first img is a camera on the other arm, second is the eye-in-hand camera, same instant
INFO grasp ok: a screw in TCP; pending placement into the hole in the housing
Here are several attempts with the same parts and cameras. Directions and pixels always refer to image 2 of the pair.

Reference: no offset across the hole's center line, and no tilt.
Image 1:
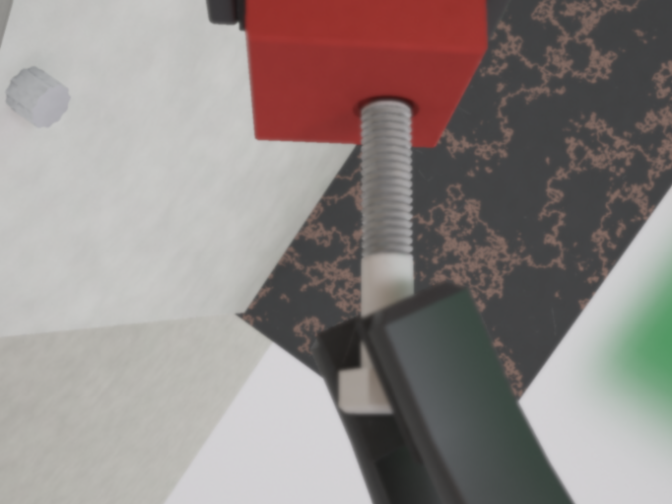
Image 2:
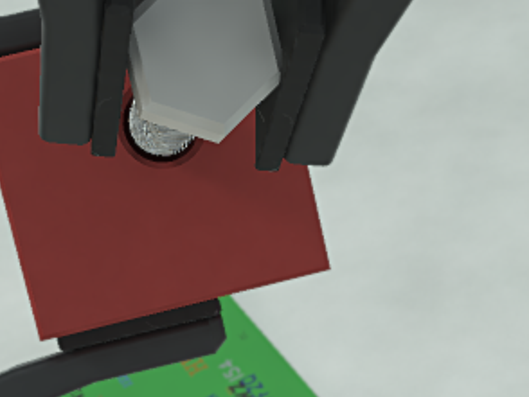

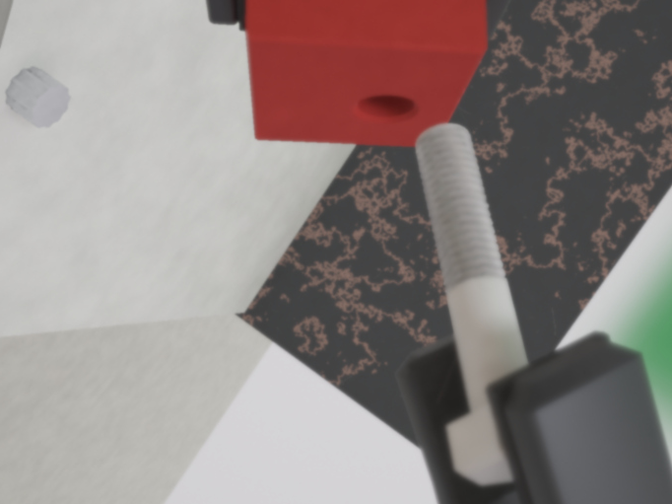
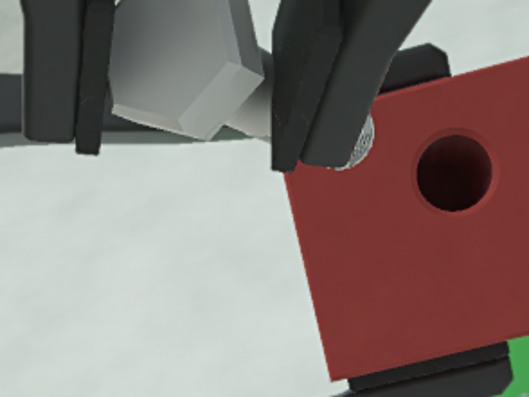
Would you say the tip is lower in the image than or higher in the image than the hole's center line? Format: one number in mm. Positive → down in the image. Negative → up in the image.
-3.2

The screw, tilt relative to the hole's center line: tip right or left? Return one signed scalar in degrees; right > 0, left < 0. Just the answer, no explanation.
18

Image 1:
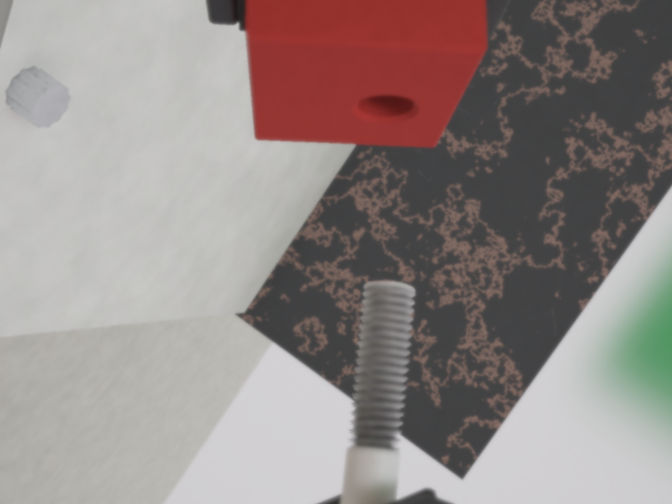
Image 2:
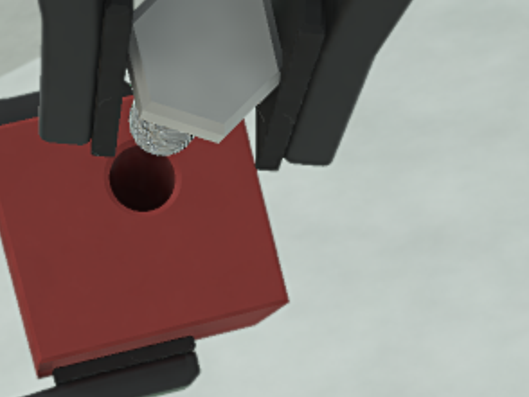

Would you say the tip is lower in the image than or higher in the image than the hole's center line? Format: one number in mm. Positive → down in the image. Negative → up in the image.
-0.4

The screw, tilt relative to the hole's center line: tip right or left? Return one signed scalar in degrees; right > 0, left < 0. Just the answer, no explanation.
1
